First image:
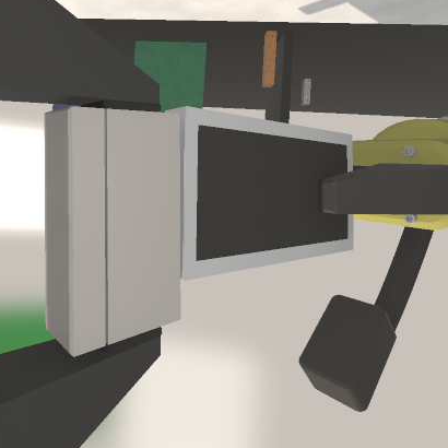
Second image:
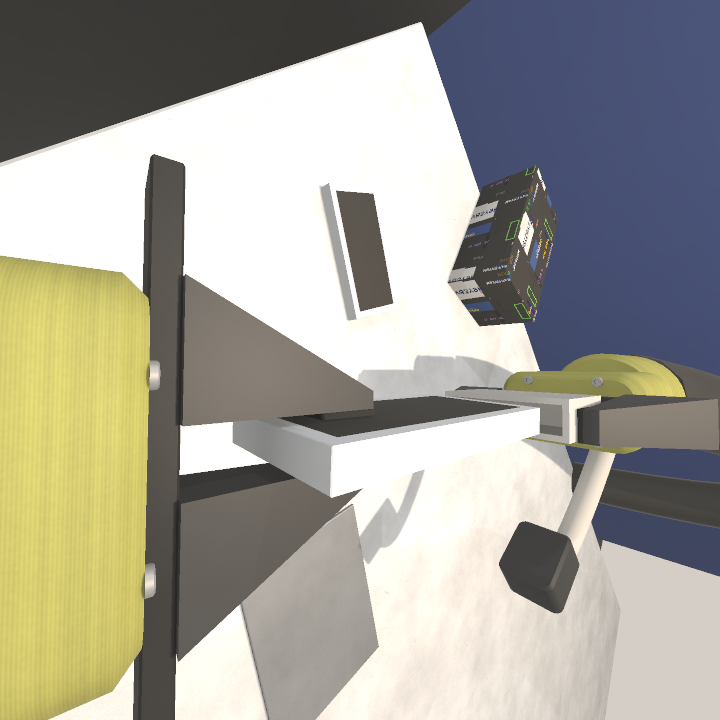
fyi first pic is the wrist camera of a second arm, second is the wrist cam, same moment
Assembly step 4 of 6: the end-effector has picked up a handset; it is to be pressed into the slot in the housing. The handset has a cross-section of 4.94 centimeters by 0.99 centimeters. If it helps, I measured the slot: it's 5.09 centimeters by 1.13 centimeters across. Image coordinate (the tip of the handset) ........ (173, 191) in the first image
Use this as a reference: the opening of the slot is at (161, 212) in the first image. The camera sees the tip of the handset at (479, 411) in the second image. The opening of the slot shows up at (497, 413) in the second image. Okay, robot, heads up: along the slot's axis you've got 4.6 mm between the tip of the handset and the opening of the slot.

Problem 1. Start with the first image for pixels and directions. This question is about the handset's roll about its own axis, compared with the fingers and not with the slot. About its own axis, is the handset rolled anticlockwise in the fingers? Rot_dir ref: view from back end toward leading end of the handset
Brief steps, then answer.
Across its leading end, its midline runs from (171, 276) to (174, 108)
Square in the fingers, that would run from (168, 275) to (177, 107)
So it's rolled about 3° clockwise
Final answer: No
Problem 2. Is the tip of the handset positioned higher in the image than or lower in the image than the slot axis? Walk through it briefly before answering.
Leading end at (173, 191), slot at (161, 212)
Gap along the axis ≈ 4.6 mm
Pushed straight in, it lands at (160, 192)
Its miss has a component of 20.4 px toward the top of the picture
Scale that way ≈ 3.52 px/mm
Offset = 20.4 / 3.52 = 5.8 mm
Final answer: Higher
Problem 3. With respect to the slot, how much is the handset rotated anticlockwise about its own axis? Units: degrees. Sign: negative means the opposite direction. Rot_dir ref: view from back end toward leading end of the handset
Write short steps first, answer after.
Across its leading end, its midline runs from (171, 276) to (174, 108)
Matched to the slot, that would run from (168, 275) to (177, 107)
So it's rolled about 3° clockwise
Final answer: -3
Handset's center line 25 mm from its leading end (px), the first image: (230, 191)
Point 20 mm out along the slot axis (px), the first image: (211, 206)
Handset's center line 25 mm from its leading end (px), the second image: (445, 416)
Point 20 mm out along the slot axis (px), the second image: (469, 417)
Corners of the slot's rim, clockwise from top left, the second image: (448, 396), (562, 405), (562, 436), (448, 419)
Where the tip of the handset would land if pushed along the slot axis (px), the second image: (485, 410)
